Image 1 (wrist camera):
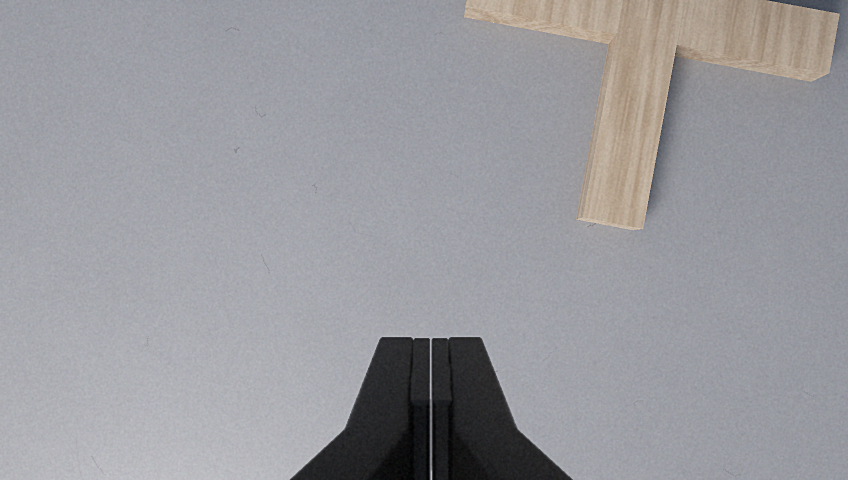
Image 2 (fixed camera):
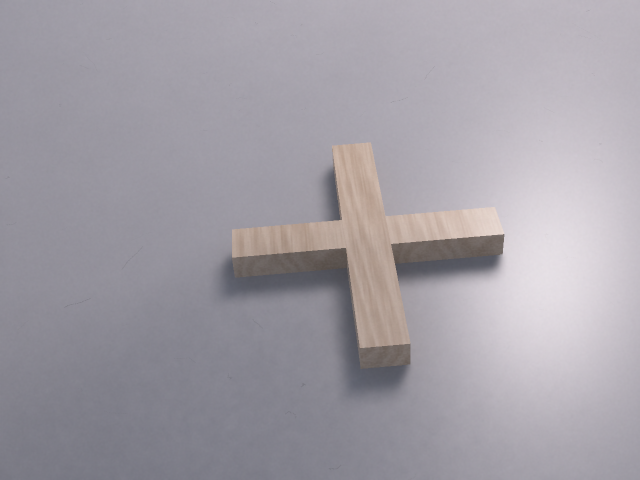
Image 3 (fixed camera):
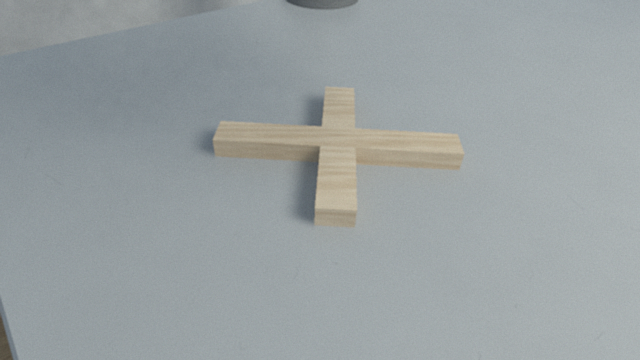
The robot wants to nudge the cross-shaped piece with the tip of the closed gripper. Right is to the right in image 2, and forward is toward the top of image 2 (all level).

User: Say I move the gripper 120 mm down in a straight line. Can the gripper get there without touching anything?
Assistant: Yes
